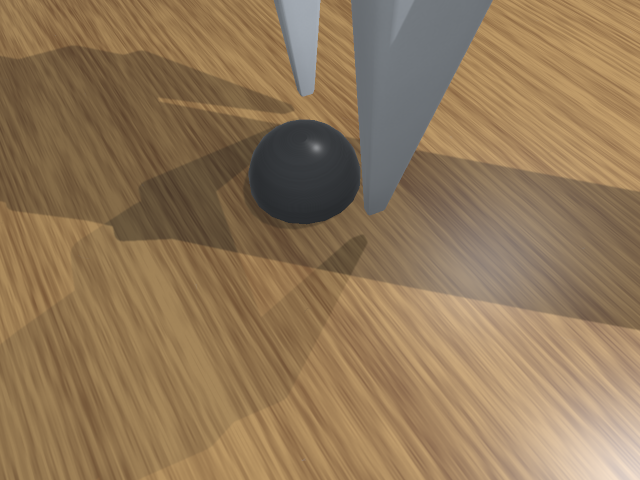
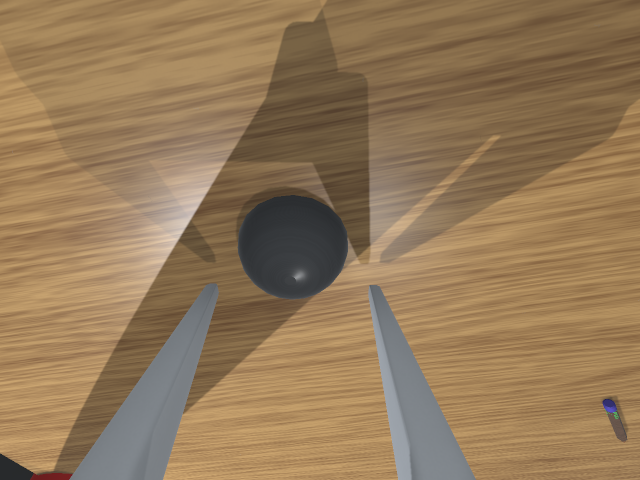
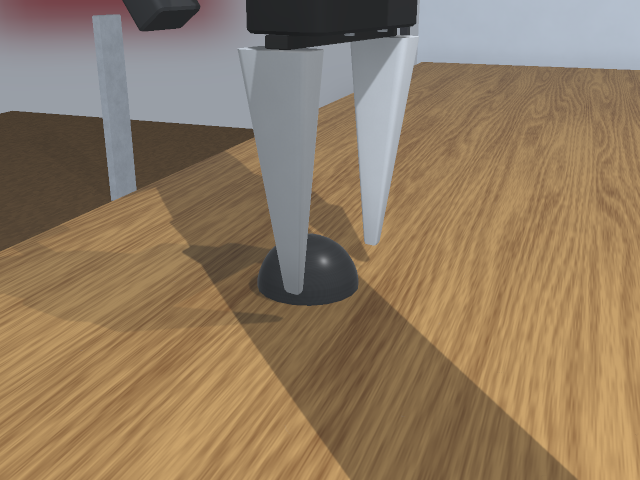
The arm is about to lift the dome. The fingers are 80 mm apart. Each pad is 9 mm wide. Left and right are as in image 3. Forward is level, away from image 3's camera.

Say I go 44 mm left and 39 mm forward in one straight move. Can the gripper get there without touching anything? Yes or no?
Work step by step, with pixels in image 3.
Path of the gripper's tip: [336, 265] to [263, 241]
Height above the table: 15 mm to 15 mm
Nothing is in the way.
Answer: Yes
